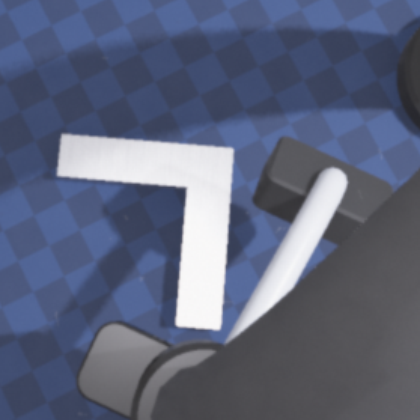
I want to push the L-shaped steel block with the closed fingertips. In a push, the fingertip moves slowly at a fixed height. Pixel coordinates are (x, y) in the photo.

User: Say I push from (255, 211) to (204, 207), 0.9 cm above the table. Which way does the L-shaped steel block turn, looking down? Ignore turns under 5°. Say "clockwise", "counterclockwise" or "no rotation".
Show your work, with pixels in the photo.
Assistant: In the photo, it goes mostly left.
The center of mass is at (170, 205).
The push's line passes through the center of mass.
Pushing left, through the center of mass, slides it with almost no turn.
Answer: no rotation
